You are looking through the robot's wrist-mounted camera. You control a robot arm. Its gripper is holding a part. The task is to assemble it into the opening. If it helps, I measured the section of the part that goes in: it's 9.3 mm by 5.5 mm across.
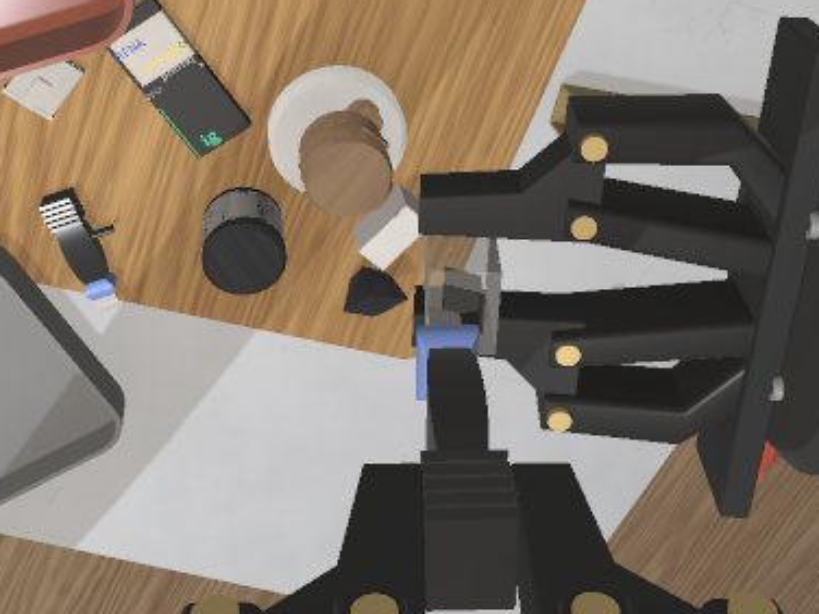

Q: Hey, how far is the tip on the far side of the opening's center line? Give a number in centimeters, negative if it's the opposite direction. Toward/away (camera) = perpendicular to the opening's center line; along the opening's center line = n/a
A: 0.26
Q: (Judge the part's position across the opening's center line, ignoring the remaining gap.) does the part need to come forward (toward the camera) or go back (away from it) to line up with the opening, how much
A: forward, 2.6 mm
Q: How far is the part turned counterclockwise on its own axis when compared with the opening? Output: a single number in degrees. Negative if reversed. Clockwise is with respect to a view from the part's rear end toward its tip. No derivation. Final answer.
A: 2
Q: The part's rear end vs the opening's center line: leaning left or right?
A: Right
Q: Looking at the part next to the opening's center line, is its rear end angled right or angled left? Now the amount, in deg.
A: Right, 2°
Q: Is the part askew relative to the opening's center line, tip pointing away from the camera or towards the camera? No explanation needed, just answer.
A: Away
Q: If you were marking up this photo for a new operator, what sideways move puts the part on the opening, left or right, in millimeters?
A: Right, 3.6 mm
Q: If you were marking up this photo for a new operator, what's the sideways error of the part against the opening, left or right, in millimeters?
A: Left, 3.6 mm
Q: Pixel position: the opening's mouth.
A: (463, 313)
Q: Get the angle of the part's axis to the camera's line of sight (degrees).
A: 28°
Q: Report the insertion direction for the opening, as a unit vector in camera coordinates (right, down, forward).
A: [-0.02, -0.39, 0.92]
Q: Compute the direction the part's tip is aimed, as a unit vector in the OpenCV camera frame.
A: [-0.04, -0.29, 0.96]
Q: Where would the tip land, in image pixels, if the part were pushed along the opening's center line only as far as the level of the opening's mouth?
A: (443, 327)
